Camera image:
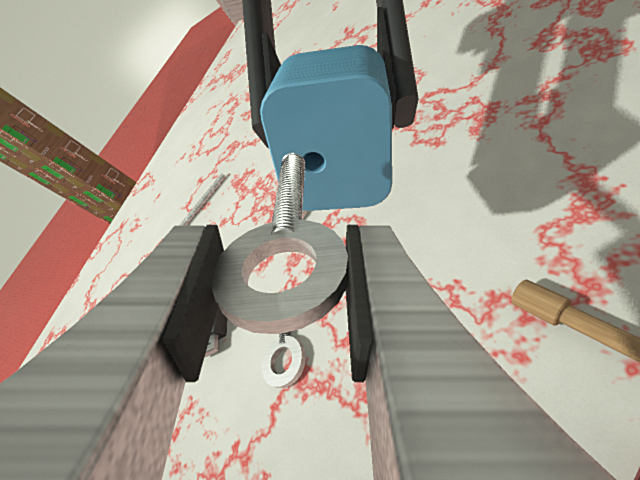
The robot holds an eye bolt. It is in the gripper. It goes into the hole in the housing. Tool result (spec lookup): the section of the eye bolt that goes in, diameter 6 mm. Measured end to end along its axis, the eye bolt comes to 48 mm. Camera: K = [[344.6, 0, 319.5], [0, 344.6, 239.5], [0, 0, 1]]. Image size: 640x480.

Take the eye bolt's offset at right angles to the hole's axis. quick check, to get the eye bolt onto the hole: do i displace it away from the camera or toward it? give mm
away from the camera, 5.0 mm
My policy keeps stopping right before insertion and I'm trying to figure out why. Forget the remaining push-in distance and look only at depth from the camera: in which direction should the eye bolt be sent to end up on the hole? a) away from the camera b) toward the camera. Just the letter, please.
a
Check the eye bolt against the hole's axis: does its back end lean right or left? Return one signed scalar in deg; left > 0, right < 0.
-4
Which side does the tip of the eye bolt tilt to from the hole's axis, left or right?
Left
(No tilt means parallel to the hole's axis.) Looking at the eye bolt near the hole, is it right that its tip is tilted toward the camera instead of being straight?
No
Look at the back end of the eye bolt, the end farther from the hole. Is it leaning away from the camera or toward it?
Toward it
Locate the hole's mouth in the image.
[313, 162]
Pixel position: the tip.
[293, 163]
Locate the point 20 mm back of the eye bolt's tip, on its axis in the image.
[288, 211]
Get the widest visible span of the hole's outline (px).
22 px
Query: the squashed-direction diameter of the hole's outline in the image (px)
19 px
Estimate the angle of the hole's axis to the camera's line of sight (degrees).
31°
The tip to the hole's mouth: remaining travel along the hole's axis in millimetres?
10.9 mm
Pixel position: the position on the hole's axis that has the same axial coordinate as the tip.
[309, 184]
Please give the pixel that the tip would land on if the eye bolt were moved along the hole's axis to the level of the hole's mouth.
[299, 142]
